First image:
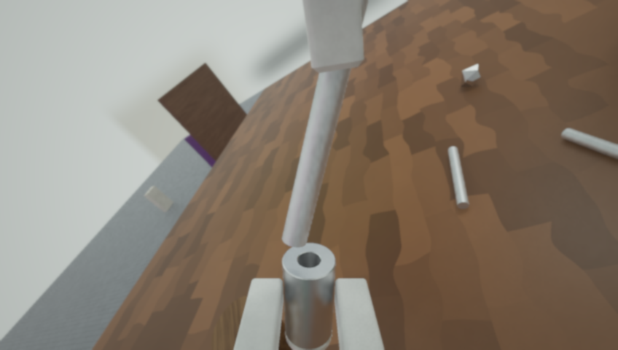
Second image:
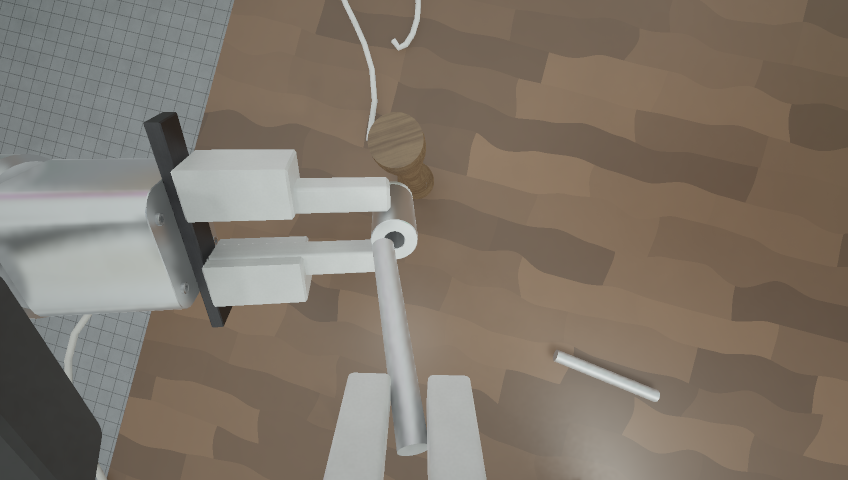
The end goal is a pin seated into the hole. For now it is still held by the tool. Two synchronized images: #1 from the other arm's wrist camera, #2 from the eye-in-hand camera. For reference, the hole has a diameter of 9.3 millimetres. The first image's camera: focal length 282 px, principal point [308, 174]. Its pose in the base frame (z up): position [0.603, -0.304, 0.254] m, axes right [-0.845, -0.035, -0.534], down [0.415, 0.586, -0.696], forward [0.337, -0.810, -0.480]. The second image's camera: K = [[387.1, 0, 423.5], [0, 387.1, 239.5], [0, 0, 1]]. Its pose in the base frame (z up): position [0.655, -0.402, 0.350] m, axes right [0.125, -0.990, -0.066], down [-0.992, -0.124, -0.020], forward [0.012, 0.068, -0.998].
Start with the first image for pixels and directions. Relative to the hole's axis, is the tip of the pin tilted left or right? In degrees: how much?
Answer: Left, 13 degrees
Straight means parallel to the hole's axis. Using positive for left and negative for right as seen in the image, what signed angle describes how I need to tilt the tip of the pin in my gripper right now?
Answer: -13°
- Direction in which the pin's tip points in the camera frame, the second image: [-0.18, -0.69, 0.70]
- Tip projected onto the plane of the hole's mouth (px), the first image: [294, 268]
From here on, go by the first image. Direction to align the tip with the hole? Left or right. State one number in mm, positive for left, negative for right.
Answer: -5.6
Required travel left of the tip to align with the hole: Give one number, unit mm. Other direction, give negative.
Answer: -5.6
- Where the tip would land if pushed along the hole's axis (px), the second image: [383, 230]
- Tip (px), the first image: [294, 240]
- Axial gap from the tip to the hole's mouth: 13.1 mm
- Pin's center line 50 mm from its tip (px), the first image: [327, 103]
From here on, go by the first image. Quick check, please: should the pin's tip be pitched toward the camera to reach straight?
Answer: No
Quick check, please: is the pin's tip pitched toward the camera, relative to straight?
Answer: Yes
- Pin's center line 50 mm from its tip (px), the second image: [399, 353]
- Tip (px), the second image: [382, 245]
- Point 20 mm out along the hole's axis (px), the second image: [395, 266]
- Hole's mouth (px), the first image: [309, 259]
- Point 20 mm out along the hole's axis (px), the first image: [309, 216]
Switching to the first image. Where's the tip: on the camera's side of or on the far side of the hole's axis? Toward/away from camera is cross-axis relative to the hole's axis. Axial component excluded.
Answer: Camera's side
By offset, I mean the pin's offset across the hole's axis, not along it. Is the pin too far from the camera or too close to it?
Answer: Too close to the camera, by 4.9 mm.
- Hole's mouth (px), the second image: [394, 240]
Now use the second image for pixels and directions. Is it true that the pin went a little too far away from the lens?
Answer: No
